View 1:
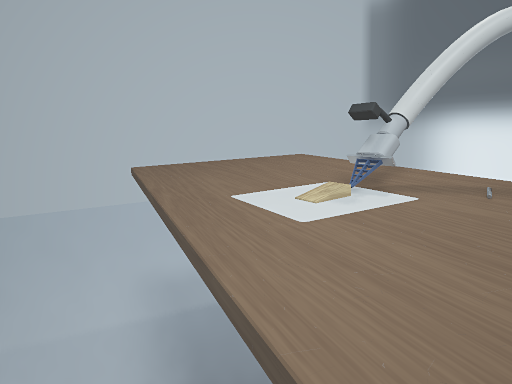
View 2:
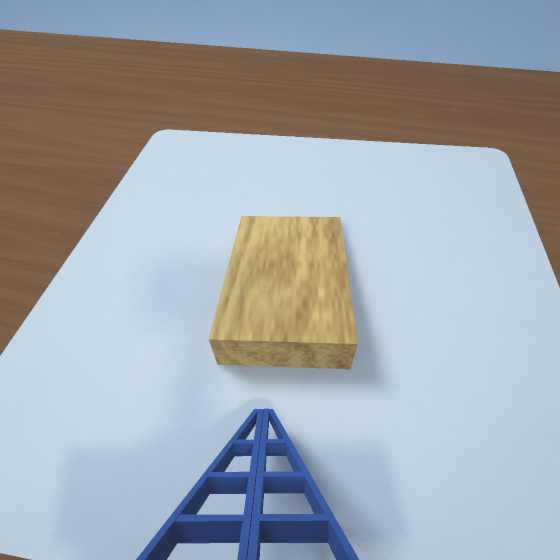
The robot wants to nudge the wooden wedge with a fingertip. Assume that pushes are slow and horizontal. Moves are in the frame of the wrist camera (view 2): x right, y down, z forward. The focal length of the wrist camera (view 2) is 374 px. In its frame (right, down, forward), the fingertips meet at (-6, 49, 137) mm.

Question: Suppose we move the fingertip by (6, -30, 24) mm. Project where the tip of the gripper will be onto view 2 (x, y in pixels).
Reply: (279, 324)

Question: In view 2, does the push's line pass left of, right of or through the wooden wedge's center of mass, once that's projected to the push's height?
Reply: Through it

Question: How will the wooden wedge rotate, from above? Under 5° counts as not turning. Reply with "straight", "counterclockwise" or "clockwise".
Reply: straight

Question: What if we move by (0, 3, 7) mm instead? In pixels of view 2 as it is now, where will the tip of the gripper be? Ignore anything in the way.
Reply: (264, 416)

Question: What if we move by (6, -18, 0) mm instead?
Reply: (280, 363)
